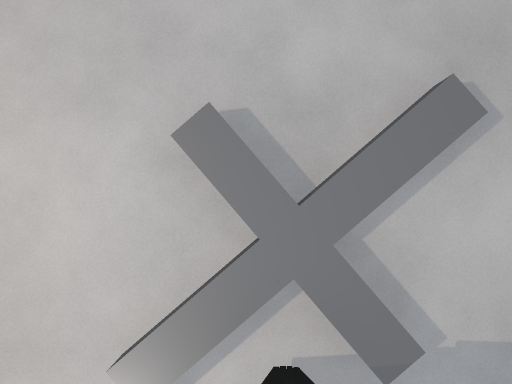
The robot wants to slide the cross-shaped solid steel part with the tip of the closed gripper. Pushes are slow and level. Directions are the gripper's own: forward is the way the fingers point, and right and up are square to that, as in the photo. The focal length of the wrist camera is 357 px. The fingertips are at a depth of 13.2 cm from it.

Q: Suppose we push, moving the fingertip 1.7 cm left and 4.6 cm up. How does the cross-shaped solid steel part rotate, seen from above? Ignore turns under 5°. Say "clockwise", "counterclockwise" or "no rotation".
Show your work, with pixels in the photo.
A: The push goes from [285, 378] to [242, 251].
In the photo, it goes mostly up.
The center of mass is at [294, 240].
The push's line passes left of the center of mass.
Pushing up, left of the center of mass, turns it clockwise.
Answer: clockwise
